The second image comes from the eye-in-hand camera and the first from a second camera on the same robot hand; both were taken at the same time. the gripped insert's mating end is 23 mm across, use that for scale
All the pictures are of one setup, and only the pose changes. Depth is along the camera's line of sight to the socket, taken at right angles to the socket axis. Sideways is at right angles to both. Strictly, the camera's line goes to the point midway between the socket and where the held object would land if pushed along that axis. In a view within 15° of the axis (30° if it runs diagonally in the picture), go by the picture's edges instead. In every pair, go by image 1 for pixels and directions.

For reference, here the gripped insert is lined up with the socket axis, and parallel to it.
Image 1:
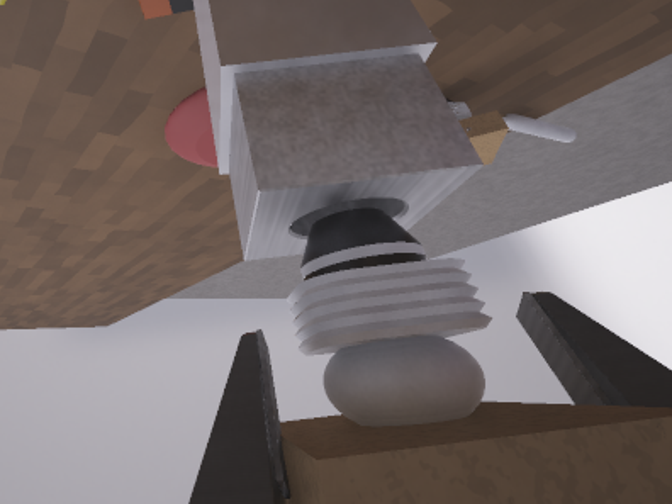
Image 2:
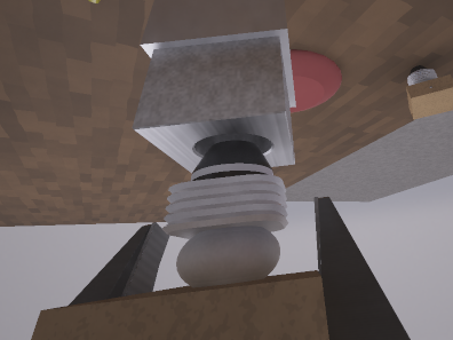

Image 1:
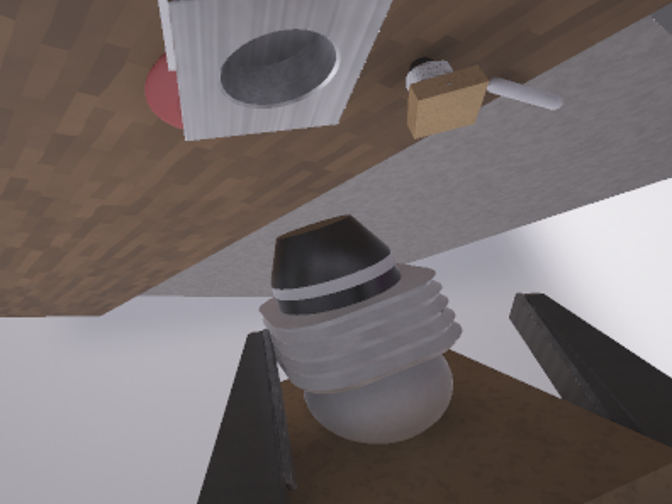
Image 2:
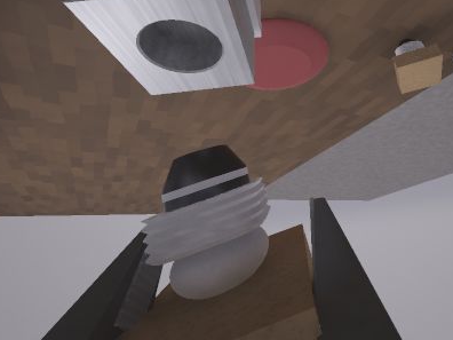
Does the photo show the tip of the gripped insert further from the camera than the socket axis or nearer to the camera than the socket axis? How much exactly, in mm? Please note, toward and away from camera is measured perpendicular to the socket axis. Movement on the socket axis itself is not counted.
further, 16.5 mm
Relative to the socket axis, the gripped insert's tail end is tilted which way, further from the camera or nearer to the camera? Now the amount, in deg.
further, 21°
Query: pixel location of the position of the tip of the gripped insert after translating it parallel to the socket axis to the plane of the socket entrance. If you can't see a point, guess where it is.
(282, 116)
